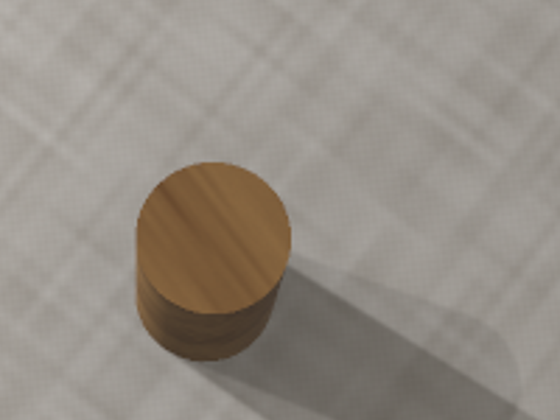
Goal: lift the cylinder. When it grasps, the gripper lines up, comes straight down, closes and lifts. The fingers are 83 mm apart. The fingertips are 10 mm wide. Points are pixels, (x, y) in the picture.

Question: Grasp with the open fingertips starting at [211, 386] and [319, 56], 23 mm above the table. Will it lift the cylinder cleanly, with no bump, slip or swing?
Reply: Yes
